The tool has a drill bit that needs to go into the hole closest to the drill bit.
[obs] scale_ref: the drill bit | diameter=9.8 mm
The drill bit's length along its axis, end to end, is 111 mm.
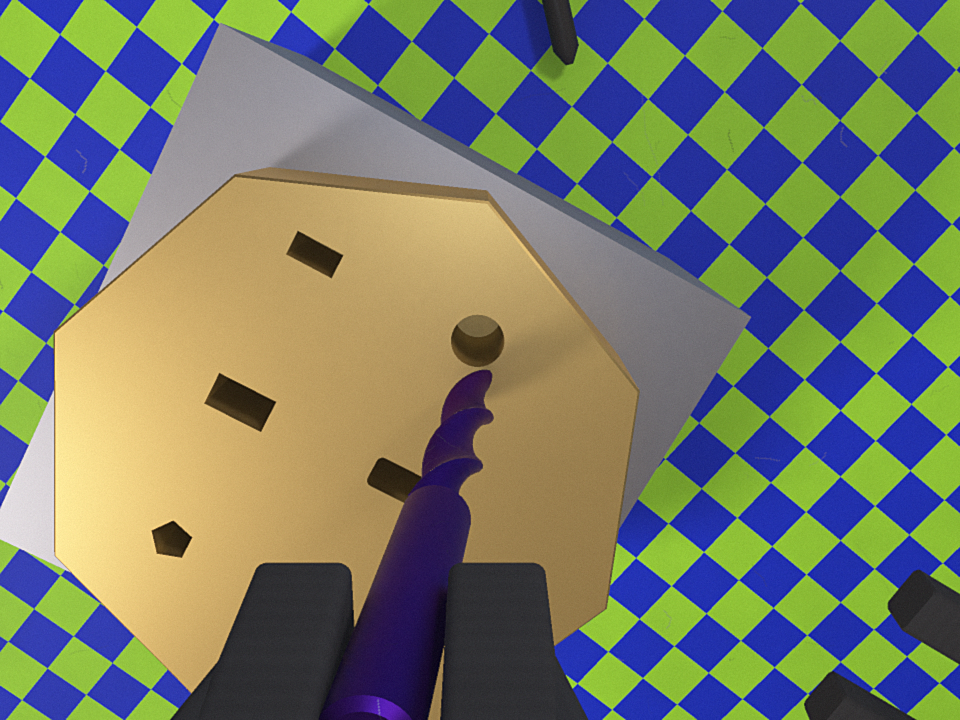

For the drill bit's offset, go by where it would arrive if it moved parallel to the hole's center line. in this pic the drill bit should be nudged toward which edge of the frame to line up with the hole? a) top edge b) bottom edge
a
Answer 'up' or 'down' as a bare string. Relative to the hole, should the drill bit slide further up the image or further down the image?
up
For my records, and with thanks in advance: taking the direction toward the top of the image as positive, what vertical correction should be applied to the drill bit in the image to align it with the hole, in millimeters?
+9 mm
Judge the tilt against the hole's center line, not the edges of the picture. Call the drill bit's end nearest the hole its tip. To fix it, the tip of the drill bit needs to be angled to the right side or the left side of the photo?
It needs to be angled to the left side.
